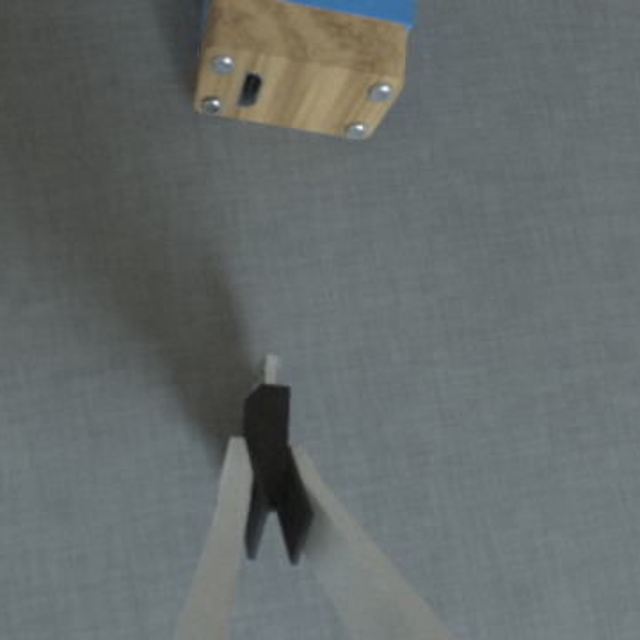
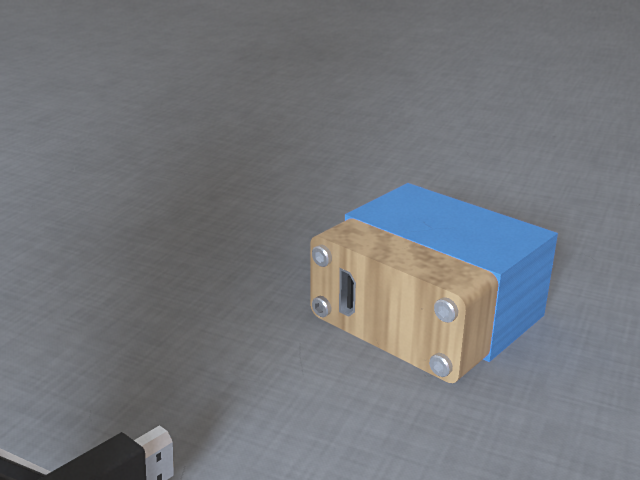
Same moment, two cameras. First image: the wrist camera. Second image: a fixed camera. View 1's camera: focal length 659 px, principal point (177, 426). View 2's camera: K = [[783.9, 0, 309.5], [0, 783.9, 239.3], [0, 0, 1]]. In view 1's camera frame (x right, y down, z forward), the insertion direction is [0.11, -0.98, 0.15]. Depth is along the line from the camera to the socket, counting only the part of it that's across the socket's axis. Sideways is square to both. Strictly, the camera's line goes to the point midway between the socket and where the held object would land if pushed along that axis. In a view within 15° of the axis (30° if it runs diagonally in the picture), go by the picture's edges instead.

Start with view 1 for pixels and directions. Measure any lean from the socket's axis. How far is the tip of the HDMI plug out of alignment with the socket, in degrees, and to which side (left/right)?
2 degrees, left
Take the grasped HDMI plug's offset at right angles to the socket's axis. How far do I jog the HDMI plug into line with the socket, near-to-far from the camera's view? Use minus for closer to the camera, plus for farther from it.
-4 mm
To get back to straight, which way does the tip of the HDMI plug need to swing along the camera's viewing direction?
Toward the camera
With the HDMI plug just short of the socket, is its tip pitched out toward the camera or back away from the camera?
Back away from the camera
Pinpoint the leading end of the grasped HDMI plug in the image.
(267, 362)
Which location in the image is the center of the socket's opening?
(250, 90)
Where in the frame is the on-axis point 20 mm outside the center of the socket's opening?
(243, 154)
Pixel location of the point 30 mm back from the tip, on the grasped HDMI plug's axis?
(262, 469)
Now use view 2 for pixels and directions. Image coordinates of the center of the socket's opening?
(347, 293)
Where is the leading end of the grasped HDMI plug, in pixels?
(167, 453)
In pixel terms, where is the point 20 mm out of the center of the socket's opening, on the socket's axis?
(302, 321)
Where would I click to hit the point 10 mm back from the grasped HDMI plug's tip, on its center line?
(132, 475)
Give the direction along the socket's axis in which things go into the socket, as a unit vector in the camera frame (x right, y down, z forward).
[0.67, -0.35, 0.65]
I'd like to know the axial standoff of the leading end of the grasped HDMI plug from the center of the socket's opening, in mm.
79 mm
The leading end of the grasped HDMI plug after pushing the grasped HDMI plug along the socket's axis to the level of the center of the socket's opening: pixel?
(380, 313)
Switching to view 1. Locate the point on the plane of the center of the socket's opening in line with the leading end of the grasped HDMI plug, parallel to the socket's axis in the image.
(291, 101)
